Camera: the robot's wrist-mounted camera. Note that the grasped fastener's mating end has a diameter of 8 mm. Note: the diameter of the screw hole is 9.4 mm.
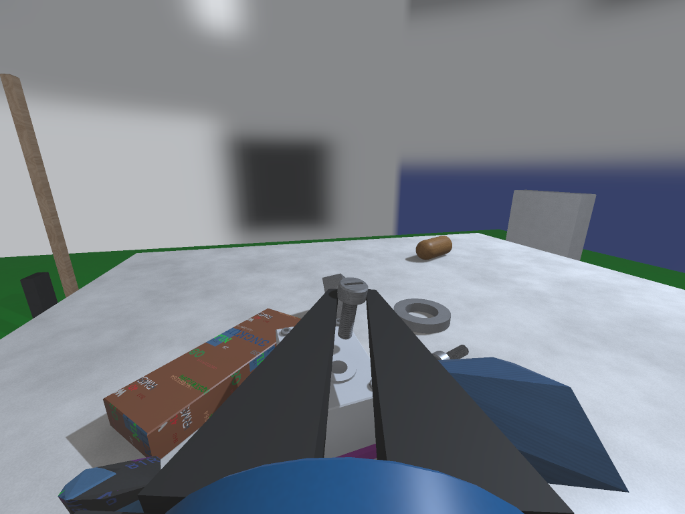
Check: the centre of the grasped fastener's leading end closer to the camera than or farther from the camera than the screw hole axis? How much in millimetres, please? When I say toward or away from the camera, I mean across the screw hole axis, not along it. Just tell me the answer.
farther, 18 mm

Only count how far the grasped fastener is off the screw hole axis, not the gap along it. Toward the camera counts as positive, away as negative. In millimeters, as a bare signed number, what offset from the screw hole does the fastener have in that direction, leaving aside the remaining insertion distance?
-18

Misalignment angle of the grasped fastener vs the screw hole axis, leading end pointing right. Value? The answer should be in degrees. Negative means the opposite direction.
-6

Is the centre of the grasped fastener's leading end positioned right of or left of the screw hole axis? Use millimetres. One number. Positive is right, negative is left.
3

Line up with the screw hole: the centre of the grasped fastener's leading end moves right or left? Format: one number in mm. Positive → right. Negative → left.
-3

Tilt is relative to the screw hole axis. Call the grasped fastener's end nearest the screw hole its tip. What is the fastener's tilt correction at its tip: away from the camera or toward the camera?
The tip needs 2° toward the camera.

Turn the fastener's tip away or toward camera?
toward

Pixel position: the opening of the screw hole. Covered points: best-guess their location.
(338, 366)

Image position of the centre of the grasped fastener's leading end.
(344, 335)

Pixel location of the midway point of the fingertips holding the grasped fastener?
(352, 292)

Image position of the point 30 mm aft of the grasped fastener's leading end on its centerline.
(353, 287)

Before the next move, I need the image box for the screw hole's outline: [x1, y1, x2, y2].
[328, 360, 347, 373]

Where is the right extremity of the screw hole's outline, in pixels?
(347, 367)

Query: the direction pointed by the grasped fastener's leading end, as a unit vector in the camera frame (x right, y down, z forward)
[-0.14, 0.91, 0.39]

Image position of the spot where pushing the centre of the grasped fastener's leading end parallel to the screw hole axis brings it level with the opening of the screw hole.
(344, 343)
